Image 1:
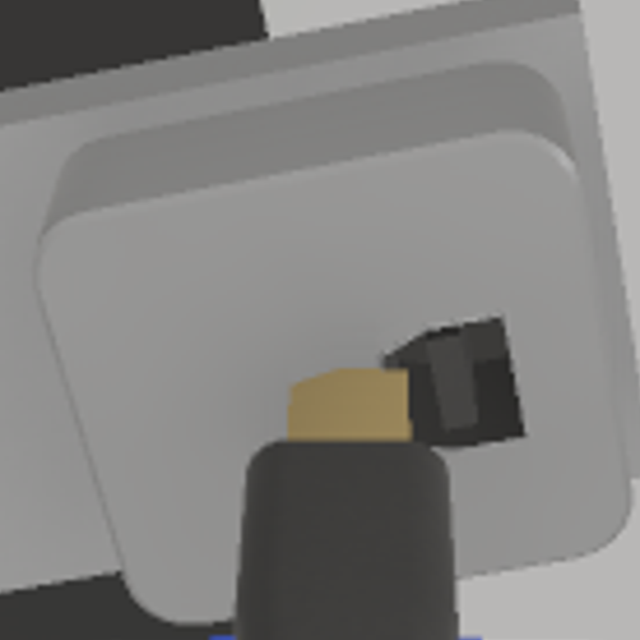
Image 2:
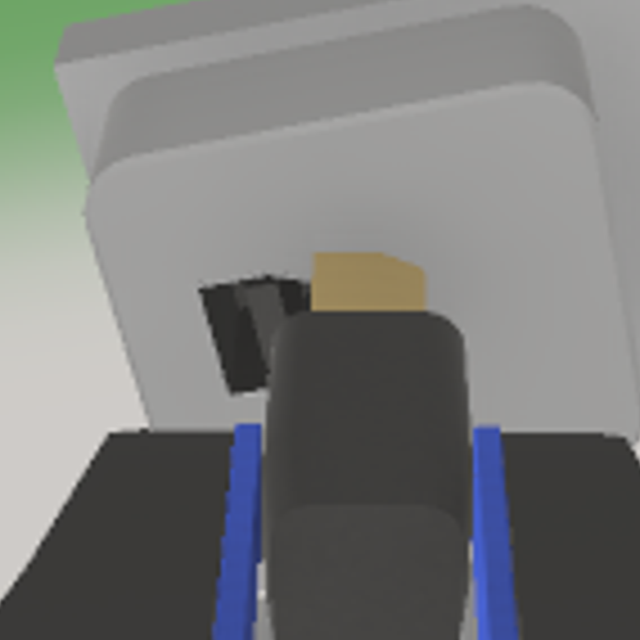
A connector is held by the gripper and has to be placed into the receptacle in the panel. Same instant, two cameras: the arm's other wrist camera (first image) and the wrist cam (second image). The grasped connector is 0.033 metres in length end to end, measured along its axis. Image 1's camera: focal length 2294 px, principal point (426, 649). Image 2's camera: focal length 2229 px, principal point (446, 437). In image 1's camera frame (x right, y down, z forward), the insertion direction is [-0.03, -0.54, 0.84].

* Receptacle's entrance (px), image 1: (452, 388)
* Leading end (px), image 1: (348, 423)
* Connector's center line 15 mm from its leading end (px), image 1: (347, 551)
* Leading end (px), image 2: (368, 304)
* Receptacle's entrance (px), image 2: (271, 332)
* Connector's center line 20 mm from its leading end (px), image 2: (367, 460)
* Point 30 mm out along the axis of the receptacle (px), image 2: (249, 603)
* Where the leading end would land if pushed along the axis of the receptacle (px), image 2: (368, 302)
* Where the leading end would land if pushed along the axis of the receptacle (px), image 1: (348, 420)

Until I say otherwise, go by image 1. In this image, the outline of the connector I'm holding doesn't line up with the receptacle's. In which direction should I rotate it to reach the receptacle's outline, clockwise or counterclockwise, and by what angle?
Counterclockwise, 12.4°.

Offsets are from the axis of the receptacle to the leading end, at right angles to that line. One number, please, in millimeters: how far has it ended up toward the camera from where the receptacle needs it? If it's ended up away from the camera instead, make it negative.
-2.0 mm

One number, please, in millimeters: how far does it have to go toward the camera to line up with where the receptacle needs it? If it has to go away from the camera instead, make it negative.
+2.0 mm

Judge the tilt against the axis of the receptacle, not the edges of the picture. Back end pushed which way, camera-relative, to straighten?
Toward the camera.

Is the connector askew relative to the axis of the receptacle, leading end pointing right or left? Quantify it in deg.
0.1 degrees right

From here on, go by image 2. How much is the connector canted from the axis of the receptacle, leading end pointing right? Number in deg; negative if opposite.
0.1

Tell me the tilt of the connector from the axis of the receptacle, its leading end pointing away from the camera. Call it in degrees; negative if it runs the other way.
2.3
